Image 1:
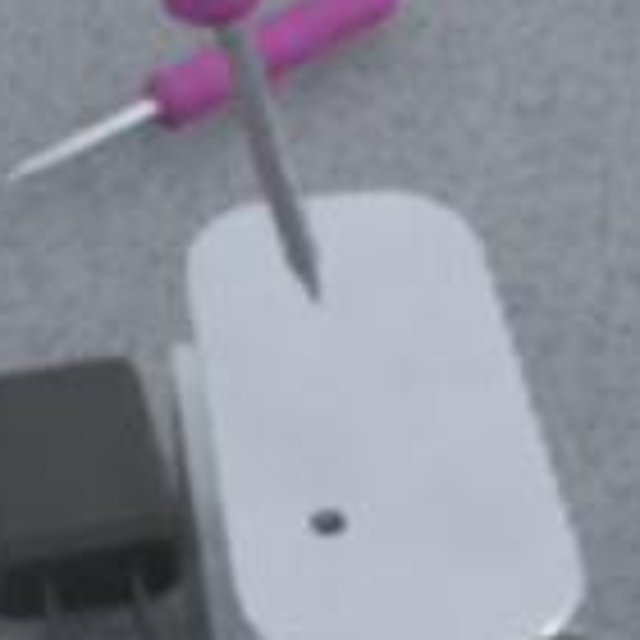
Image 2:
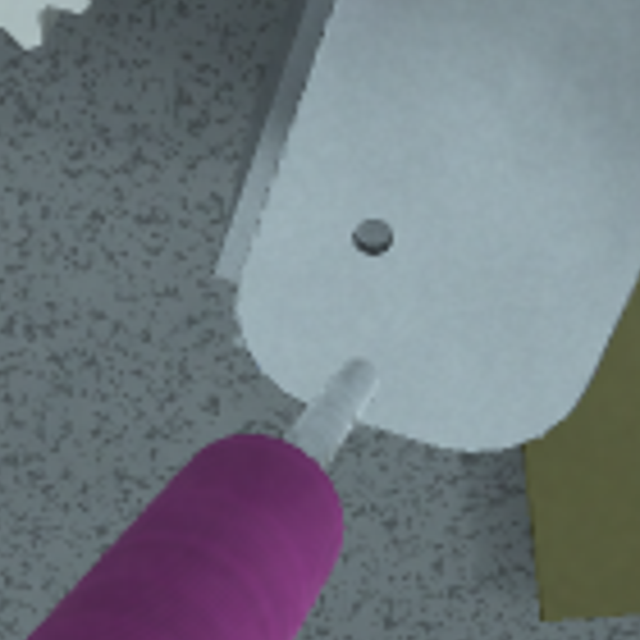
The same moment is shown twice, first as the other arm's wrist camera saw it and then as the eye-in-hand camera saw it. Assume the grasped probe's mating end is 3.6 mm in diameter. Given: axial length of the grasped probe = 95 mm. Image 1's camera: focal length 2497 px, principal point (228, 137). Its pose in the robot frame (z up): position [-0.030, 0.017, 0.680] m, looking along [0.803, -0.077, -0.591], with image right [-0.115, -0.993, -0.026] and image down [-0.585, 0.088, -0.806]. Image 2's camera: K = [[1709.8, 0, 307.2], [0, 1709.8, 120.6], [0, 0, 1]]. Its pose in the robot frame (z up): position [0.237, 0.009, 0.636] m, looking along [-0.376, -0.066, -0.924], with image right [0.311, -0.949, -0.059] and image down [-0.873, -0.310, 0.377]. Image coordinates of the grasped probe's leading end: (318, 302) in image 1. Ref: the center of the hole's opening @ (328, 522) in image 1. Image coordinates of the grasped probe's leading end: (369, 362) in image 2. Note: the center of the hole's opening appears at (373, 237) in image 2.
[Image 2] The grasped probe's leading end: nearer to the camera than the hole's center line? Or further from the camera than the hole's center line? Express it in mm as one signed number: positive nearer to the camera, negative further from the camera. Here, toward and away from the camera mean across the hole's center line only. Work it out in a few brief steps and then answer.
Image 2: tip at (369, 362), hole at (373, 237)
Image 1: tip at (318, 302), hole at (328, 522)
Let g be the gap along the axis, d the offset away from image 2's camera, and s the offset to the right in image 2
s ≈ 0.2 mm
In image 2 it looks 10.4 mm out along the axis: 0.44 g + 0.9 d = 10.4
In image 1 it looks 22.7 mm out along the axis: 0.71 g - 0.64 d + 0.3 s = 22.7
Solving: g = 29.4 mm, d = -2.8 mm
Answer: 2.8
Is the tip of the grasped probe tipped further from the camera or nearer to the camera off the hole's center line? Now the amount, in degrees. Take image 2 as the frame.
14 degrees further
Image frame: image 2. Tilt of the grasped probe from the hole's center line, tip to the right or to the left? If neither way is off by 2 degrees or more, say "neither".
right
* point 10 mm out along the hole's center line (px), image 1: (327, 456)
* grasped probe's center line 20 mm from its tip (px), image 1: (265, 139)
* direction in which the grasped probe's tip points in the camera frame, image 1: [0.28, 0.85, 0.44]
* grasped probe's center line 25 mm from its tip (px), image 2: (300, 458)
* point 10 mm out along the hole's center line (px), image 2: (370, 284)
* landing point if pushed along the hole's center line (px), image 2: (376, 211)
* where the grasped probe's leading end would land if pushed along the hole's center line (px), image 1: (319, 505)
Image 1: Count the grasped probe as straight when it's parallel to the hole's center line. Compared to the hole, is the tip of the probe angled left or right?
Right.
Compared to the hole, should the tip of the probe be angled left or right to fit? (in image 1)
Left.
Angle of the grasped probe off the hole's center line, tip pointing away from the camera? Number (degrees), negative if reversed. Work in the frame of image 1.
-9
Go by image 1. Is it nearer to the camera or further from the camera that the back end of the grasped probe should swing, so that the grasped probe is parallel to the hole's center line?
nearer
